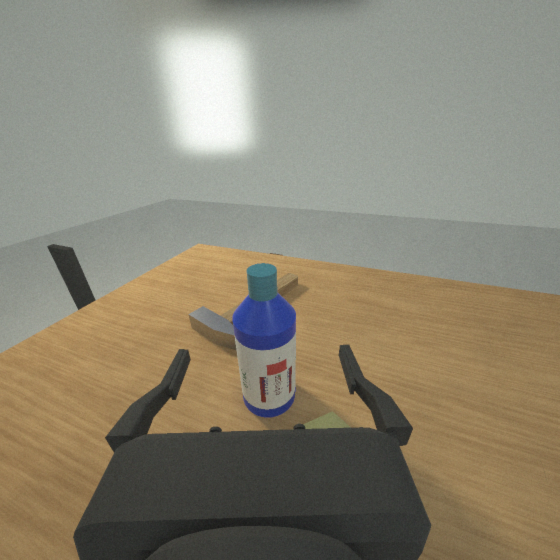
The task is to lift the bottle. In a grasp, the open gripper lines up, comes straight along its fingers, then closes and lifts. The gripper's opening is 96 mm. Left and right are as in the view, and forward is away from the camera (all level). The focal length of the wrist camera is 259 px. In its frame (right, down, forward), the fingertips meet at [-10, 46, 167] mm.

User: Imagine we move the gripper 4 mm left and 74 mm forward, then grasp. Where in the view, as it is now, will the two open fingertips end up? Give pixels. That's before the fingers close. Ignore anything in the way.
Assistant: [210, 293] and [318, 290]

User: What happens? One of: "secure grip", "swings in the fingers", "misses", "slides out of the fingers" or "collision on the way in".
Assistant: misses

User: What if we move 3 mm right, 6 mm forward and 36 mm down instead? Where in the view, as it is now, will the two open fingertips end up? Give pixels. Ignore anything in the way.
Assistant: [205, 384] and [336, 380]

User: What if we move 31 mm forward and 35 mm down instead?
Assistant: [209, 357] and [327, 354]

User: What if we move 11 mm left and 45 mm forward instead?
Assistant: [193, 312] and [313, 309]

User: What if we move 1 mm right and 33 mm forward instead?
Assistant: [204, 322] and [331, 318]
